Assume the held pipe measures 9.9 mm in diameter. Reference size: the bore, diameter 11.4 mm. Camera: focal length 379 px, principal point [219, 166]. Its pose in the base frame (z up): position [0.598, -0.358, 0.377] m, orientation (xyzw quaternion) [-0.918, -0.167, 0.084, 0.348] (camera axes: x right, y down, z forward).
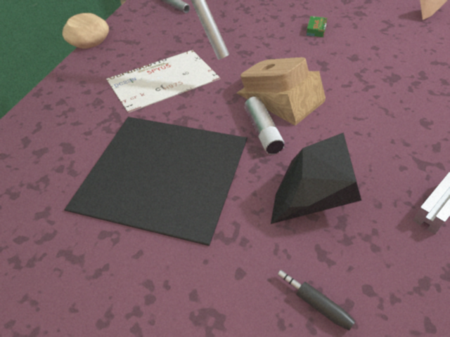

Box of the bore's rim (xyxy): [260, 64, 274, 70]

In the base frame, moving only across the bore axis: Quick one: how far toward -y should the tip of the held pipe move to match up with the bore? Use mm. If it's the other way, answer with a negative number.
-9.1

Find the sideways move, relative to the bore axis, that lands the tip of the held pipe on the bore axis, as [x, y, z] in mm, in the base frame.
[27.7, 9.1, 10.5]
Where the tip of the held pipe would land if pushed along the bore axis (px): [231, 78]
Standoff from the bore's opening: 18.4 mm
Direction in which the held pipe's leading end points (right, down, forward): [0.43, 0.83, 0.35]

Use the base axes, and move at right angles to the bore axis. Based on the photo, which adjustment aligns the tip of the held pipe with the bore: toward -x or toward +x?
+x
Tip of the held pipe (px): [223, 56]
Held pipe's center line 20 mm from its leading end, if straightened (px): [215, 32]
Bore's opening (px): [267, 67]
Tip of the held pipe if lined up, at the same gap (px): [260, 44]

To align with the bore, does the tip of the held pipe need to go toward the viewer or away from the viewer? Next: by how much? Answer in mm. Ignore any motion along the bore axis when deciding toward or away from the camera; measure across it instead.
Hard to tell from this view: probably between 10.0 mm toward and 3.0 mm away. A closer look or another angle would help.

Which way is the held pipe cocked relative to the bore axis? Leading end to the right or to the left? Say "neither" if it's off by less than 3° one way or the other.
Right

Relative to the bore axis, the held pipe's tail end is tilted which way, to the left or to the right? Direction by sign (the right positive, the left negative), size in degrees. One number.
-5

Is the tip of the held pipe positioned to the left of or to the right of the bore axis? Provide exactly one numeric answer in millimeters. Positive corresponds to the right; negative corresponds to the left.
-30.5

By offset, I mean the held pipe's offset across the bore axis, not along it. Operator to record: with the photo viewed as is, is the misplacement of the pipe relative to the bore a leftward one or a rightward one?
Leftward

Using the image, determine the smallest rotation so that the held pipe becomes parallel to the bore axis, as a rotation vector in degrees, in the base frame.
[3, 8, 0]
